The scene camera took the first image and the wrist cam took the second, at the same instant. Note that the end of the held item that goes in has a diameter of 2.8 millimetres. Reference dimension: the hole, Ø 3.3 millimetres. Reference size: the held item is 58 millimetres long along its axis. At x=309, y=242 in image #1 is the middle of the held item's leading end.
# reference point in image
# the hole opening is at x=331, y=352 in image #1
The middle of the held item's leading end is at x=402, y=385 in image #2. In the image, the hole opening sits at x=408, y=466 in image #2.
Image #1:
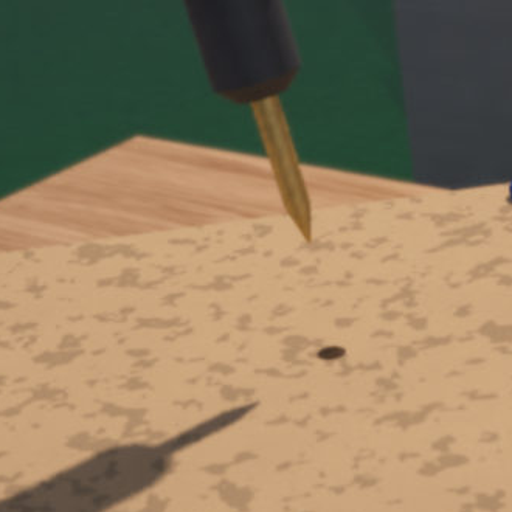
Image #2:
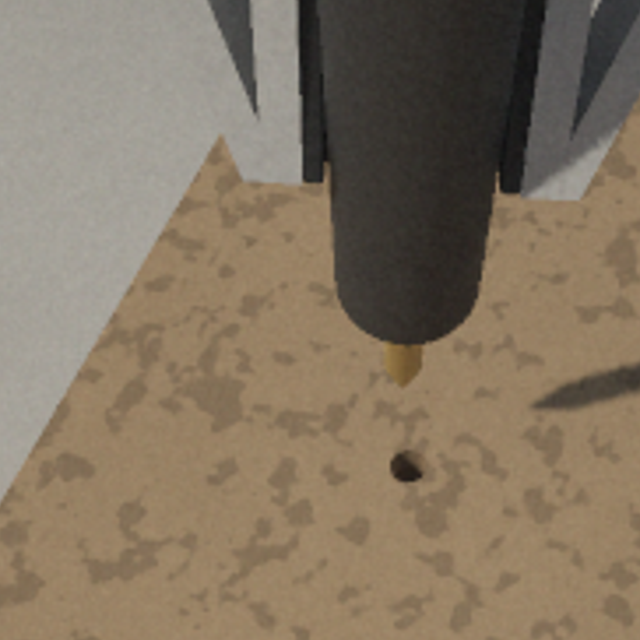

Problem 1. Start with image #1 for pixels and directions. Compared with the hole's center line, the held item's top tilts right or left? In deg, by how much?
left, 9°

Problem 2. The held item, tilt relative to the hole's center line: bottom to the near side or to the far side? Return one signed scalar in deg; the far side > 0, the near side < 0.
-9

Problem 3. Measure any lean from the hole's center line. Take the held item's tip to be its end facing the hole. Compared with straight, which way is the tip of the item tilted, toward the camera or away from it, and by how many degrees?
Toward the camera, 9°

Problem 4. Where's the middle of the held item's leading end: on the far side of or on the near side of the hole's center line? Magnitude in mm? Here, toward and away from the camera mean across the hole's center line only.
far side, 0.2 mm
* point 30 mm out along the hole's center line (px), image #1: x=292, y=90
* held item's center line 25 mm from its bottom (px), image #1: x=237, y=14
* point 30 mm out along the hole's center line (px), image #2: x=377, y=240
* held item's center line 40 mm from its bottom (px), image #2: x=417, y=83
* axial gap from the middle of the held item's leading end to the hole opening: 13.1 mm
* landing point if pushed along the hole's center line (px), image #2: x=413, y=470
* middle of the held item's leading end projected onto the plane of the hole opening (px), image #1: x=326, y=352

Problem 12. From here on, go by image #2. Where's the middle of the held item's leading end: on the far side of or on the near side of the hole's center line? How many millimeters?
near side, 0.5 mm

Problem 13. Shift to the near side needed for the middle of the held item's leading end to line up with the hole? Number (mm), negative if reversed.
-0.5
